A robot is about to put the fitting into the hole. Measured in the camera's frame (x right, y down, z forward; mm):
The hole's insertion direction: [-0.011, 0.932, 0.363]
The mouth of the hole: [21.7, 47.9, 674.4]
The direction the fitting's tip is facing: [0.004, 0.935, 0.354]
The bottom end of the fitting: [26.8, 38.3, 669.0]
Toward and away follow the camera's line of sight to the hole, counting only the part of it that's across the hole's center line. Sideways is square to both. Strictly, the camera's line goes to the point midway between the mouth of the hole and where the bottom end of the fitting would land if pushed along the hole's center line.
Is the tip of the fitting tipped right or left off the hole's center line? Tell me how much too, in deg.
right, 1°

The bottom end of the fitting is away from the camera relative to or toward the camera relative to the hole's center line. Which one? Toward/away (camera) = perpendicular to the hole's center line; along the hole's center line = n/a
toward

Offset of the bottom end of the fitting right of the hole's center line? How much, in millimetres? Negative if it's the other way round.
5

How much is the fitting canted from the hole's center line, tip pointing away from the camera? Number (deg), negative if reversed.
-1
